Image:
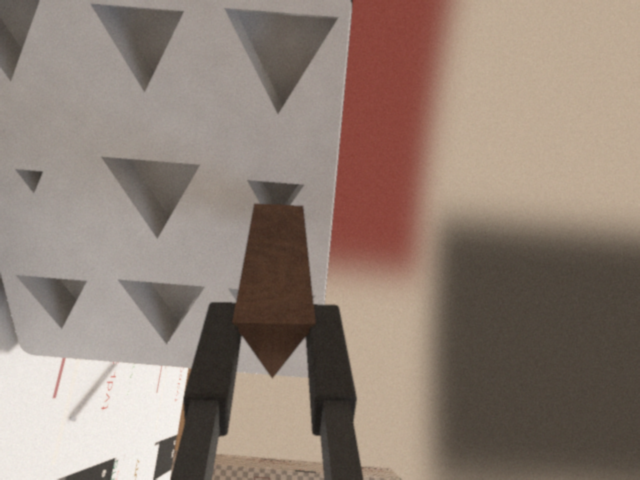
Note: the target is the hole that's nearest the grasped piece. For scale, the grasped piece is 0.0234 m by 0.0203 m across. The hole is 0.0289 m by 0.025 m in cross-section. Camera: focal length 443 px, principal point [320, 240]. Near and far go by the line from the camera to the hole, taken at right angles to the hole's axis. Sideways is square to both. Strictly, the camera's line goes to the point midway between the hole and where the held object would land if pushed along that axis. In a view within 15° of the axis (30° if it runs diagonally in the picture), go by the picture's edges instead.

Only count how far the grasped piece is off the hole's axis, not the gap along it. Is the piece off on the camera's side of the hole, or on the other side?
the other side
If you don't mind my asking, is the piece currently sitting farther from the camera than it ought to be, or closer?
farther
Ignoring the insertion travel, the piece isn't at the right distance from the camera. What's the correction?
Bring it closer to the camera.
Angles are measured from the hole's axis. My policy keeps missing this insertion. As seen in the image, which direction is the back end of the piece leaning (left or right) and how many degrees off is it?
Right, 6 degrees
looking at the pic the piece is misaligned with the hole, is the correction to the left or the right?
to the left
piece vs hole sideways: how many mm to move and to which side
5 mm, left
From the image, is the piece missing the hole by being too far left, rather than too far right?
No
